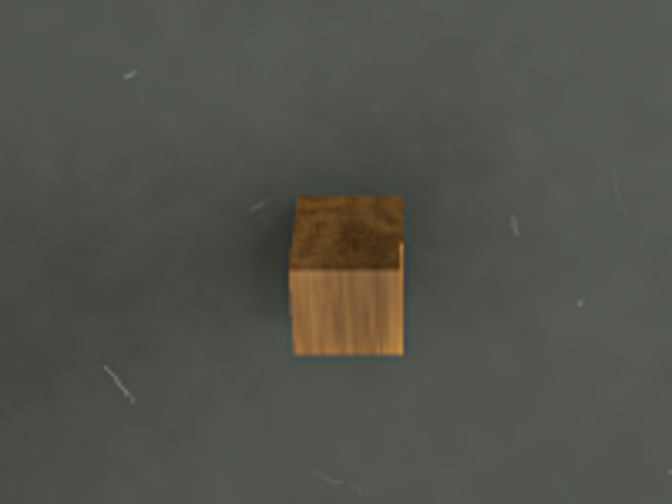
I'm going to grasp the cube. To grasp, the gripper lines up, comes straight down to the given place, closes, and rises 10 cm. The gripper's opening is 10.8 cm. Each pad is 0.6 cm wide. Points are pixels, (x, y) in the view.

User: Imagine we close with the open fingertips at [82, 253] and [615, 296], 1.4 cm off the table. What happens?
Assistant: It's held firmly, and lifts cleanly.
